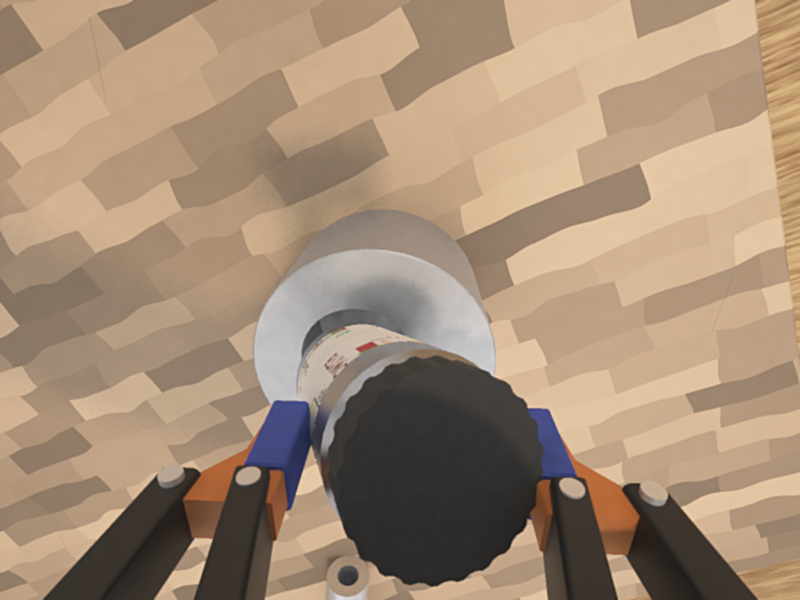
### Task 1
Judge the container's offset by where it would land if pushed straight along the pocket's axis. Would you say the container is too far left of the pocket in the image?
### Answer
No
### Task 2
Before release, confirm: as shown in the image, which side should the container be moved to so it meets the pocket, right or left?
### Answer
Left
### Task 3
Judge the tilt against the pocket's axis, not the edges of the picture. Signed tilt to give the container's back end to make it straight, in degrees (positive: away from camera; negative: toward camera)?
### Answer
+26°
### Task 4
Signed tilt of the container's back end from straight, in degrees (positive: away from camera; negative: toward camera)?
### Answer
-26°
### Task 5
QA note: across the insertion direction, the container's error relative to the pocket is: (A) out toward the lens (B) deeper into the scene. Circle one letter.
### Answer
A
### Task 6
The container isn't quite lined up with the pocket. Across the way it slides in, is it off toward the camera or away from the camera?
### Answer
toward
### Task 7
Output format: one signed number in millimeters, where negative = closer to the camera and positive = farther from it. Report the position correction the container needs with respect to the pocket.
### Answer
1.0
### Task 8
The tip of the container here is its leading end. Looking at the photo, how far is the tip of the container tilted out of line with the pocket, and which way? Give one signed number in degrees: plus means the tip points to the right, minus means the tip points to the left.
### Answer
-13°
